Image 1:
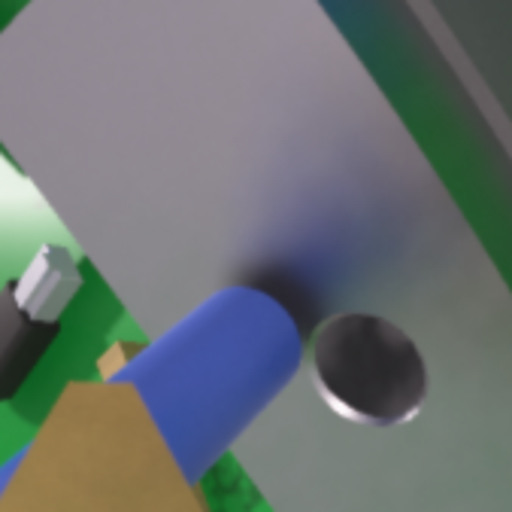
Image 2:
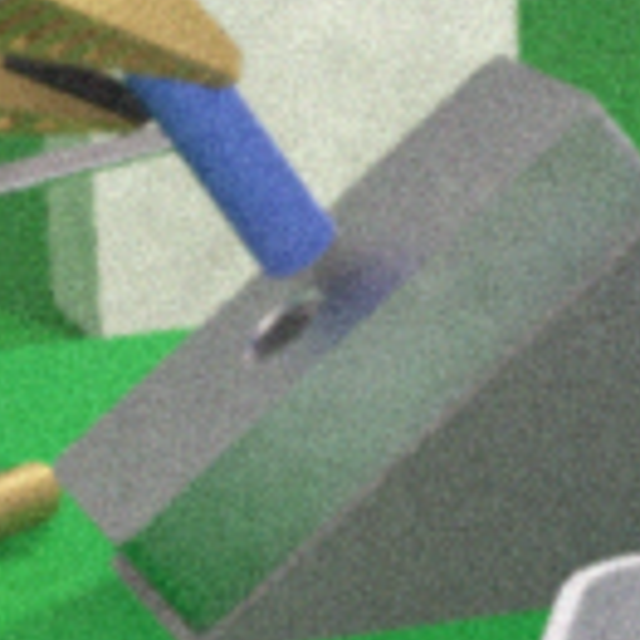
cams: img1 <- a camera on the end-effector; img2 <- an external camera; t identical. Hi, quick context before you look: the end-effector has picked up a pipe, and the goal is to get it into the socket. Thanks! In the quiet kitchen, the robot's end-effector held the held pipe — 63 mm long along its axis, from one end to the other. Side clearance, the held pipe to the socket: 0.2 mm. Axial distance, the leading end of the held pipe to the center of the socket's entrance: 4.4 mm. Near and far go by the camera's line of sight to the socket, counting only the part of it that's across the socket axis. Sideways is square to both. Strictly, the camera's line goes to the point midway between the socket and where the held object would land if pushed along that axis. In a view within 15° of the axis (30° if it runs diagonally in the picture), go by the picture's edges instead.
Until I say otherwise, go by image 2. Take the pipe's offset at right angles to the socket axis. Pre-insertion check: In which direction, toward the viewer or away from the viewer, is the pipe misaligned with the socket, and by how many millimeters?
Away from the viewer, 10.0 mm
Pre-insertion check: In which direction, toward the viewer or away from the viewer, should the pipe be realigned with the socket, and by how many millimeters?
Toward the viewer, 10.0 mm
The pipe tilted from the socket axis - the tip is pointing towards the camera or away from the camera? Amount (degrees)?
Away, 3.5 degrees
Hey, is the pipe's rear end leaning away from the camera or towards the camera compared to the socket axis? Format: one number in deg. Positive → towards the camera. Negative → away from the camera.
3.5
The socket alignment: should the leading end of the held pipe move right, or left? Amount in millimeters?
Left, 10.1 mm
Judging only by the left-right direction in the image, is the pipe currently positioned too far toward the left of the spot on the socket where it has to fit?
No
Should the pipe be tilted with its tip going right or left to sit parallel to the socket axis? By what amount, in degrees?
Right, 4.3 degrees
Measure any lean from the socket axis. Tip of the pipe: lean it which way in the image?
Right
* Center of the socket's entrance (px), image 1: [366, 370]
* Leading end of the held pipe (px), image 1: [248, 341]
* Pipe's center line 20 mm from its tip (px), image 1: [166, 417]
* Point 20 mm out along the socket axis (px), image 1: [298, 465]
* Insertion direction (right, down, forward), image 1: [0.53, -0.57, 0.62]
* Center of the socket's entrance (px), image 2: [282, 326]
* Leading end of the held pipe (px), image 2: [299, 249]
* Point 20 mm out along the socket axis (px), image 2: [206, 237]
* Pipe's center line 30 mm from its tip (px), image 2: [200, 110]
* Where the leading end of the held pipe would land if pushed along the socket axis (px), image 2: [315, 269]
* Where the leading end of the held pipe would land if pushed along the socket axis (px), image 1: [263, 324]
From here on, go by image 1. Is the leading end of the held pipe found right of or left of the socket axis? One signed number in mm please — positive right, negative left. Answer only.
-13.4
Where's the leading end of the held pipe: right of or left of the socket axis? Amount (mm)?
Left, 13.4 mm
